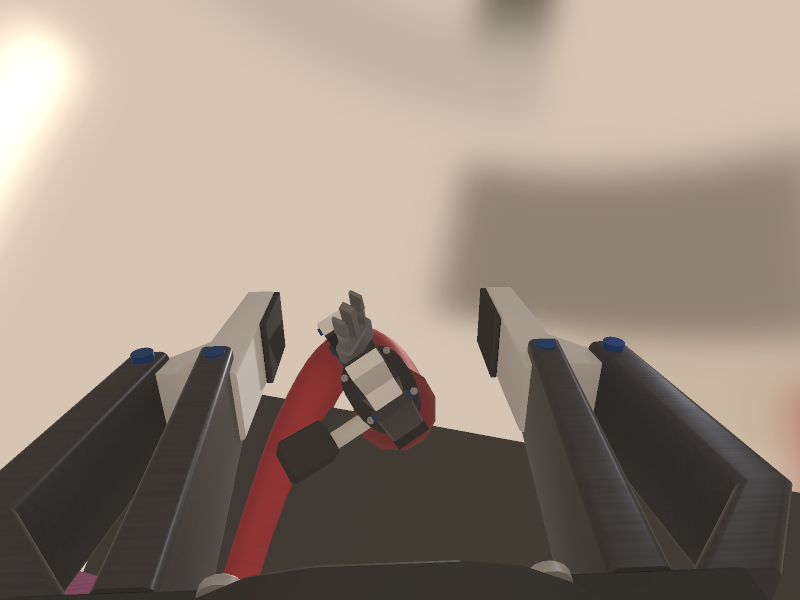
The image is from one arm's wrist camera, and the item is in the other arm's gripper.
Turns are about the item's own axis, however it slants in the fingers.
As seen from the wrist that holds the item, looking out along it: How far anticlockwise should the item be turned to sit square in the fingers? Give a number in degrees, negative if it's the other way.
+29
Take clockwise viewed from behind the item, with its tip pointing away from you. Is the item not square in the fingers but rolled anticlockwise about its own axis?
no
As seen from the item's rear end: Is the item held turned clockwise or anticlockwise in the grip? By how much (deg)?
29° clockwise
